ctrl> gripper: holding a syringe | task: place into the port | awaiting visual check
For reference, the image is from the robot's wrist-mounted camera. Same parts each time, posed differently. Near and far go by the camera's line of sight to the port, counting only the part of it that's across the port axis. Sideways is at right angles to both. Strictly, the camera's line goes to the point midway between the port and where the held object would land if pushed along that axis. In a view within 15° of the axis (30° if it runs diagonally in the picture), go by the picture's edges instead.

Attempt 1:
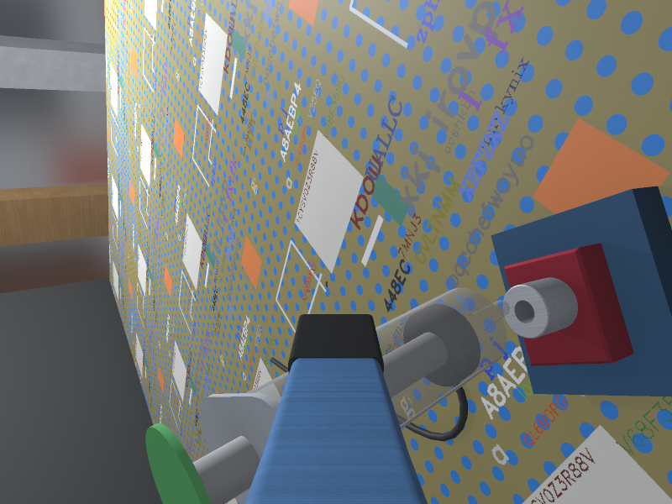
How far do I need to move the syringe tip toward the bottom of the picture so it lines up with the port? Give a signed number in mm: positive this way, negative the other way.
3

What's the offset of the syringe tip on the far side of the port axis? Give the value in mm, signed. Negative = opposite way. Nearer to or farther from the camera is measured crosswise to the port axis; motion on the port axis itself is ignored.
-2

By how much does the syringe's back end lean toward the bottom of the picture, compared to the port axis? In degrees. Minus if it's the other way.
10

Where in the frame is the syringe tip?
[503, 307]

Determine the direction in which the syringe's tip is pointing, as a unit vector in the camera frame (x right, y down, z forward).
[0.76, -0.27, 0.60]

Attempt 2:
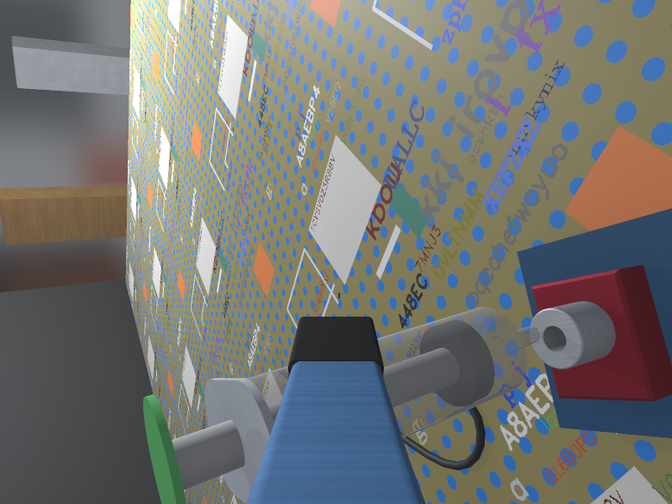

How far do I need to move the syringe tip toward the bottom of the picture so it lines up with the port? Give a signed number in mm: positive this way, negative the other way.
3

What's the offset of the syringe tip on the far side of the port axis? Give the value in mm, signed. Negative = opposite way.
4

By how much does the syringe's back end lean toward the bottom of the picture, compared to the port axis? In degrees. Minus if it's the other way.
4

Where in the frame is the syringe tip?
[533, 333]

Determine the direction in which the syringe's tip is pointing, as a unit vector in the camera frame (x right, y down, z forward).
[0.86, -0.17, 0.48]

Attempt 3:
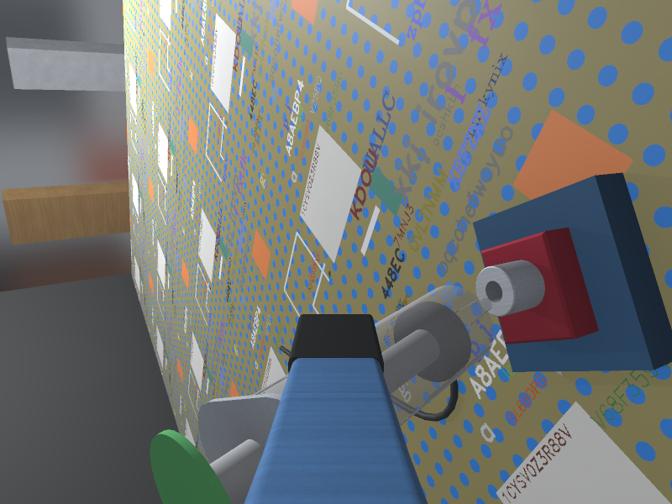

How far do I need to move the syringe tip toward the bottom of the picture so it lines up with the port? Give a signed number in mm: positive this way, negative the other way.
-3

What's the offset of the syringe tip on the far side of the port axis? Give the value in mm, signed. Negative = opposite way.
-7

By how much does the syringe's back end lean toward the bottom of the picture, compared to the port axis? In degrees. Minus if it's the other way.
12

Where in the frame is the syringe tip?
[485, 303]

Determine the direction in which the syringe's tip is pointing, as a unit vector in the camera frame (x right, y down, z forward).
[0.69, -0.27, 0.67]

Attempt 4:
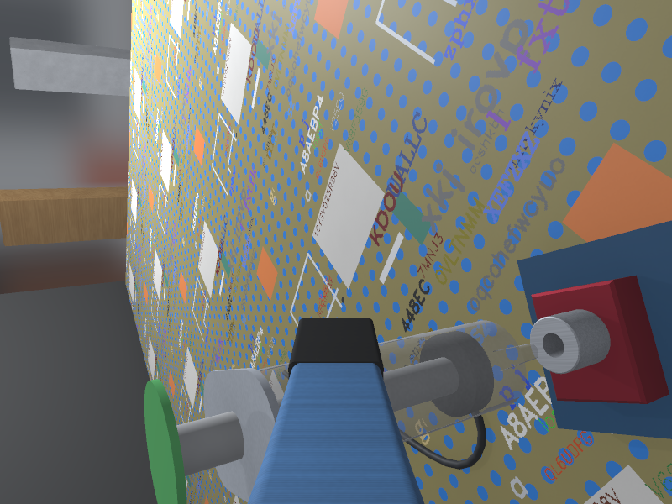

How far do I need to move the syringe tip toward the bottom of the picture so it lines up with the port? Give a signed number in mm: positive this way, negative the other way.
0

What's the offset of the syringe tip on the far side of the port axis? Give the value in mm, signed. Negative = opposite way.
0

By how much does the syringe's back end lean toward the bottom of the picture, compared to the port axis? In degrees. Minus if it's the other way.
0

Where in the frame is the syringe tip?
[531, 351]

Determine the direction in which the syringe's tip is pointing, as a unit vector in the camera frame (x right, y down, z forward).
[0.86, -0.09, 0.50]
